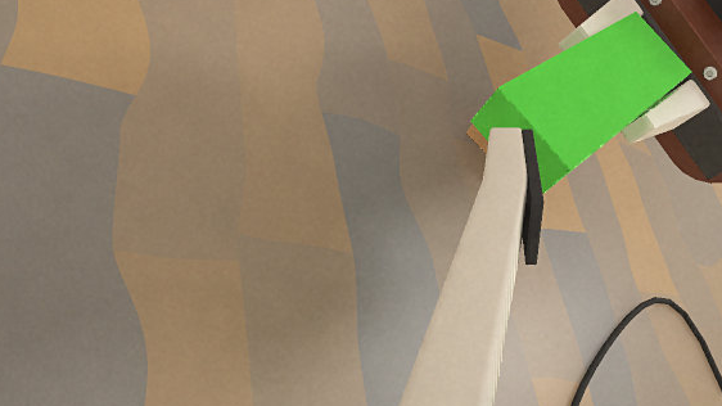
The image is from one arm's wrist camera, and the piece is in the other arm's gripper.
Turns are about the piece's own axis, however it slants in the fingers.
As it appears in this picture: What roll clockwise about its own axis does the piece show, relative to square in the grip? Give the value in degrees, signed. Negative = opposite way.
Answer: -6

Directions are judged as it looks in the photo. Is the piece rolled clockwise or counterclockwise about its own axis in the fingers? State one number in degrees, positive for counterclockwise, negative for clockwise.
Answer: 6

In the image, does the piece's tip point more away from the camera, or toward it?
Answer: Toward
